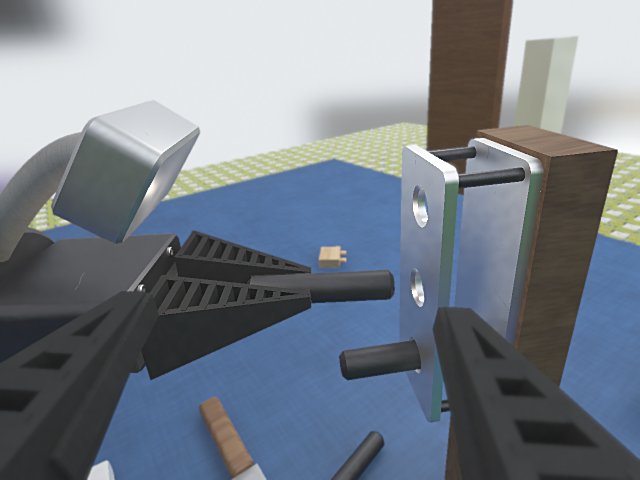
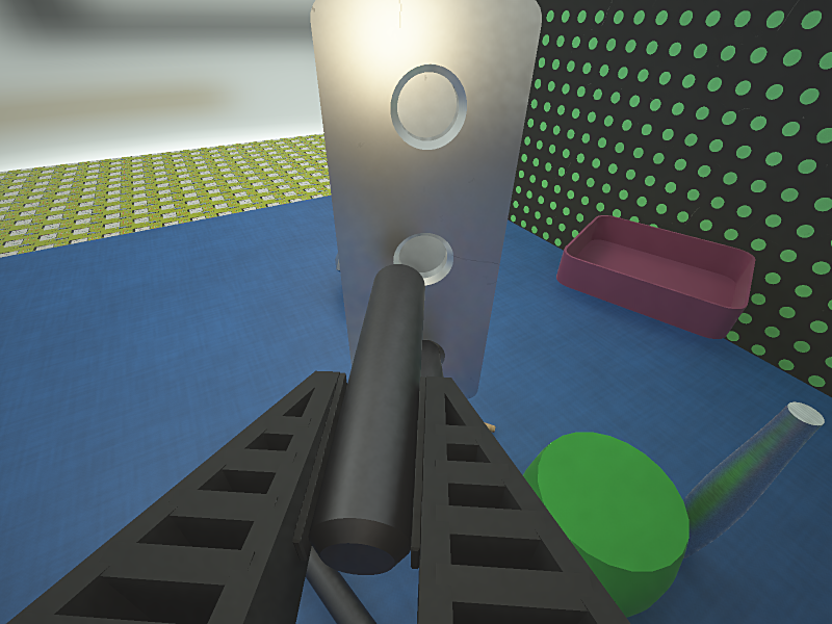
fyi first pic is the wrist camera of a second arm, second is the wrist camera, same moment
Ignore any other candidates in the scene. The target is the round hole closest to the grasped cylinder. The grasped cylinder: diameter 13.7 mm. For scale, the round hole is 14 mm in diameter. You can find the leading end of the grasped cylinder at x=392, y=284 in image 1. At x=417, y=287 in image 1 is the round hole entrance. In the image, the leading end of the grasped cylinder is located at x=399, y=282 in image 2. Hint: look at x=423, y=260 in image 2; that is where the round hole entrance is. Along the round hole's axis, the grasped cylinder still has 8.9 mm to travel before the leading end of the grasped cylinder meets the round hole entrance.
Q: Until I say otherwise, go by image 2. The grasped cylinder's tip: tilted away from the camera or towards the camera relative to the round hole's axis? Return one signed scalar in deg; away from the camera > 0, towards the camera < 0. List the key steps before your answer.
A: If it were straight, the grasped cylinder would be seen about 34° from end-on
It's seen about 33° from end-on
Its back end leans 34 - 33 = 1° towards the camera, so its tip points away from the camera
Final answer: 1

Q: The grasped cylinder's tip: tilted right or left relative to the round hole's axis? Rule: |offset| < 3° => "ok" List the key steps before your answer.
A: Tip at x=399, y=282
50 mm back along its center line: x=374, y=446
If it were straight, that would be at x=412, y=450
The difference has a component of 36.0 px left
At about 6.11 px/mm, that's 36.0 / 6.11 = 5.9 mm
Its back end leans asin(5.9 / 50) = 7° that way, so its tip points right
Final answer: Right

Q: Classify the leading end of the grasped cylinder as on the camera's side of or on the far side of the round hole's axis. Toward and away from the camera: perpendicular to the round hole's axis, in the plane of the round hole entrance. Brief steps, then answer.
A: Image 2: tip at x=399, y=282, round hole at x=423, y=260
Image 1: tip at x=392, y=284, round hole at x=417, y=287
Let g be the gap along the axis, d the offset away from image 2's camera, and s the offset to the right in image 2
s ≈ -7.2 mm
In image 2 it looks 4.7 mm out along the axis: 0.51 g + 0.86 d + 0.06 s = 4.7
In image 1 it looks 10.5 mm out along the axis: 0.95 g + 0.14 d - 0.27 s = 10.5
Solving: g = 8.9 mm, d = 0.7 mm
Final answer: Far side
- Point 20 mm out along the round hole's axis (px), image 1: x=372, y=293
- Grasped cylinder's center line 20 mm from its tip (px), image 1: x=349, y=286
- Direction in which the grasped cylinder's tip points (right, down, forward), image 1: [1.00, -0.05, -0.01]
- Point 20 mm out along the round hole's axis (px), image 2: x=430, y=302
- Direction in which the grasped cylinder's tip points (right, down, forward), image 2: [0.06, -0.59, 0.81]
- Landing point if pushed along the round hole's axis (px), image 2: x=398, y=265
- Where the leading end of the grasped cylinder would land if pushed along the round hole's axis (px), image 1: x=411, y=281

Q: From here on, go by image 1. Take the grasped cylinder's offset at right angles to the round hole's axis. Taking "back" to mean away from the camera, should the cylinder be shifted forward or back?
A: forward

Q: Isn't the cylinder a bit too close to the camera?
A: No
